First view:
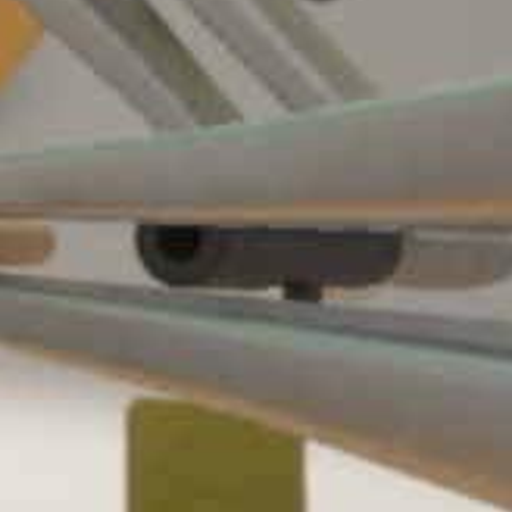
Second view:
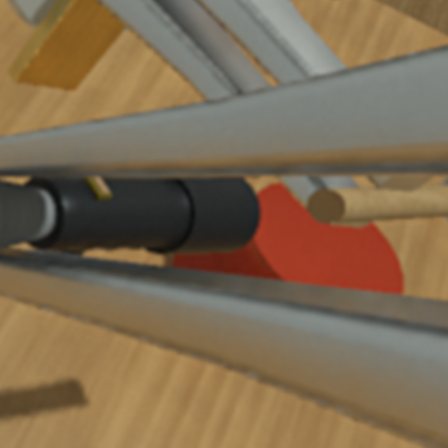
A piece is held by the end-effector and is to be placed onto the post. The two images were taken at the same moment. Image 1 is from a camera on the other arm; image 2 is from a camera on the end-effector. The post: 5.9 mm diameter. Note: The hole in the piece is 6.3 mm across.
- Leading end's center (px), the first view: (178, 237)
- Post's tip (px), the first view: (33, 240)
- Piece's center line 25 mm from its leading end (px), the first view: (315, 245)
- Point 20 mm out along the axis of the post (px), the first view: (151, 238)
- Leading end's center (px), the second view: (221, 210)
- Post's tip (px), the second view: (325, 206)
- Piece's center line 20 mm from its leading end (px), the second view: (116, 212)
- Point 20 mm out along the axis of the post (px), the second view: (244, 209)
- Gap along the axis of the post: 25.1 mm
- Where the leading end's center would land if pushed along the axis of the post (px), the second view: (326, 206)
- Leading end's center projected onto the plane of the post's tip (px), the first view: (33, 240)
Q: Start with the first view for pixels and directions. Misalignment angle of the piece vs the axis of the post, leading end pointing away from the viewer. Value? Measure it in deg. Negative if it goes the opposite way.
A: +4
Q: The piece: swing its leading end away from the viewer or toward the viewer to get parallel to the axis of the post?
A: Toward
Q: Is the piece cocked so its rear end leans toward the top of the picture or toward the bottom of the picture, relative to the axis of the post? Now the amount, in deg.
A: 4° down
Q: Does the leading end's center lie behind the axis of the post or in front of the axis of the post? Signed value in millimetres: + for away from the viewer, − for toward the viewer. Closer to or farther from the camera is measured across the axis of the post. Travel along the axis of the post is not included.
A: 0.0
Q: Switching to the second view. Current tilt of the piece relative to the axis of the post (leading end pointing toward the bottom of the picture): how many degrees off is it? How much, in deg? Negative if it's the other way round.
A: +1
